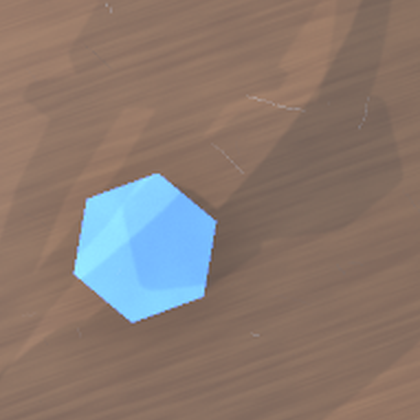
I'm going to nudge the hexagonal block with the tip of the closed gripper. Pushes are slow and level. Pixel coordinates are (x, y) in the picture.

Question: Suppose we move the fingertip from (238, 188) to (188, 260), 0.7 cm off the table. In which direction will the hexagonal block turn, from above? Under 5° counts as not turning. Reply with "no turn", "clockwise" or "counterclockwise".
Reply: clockwise
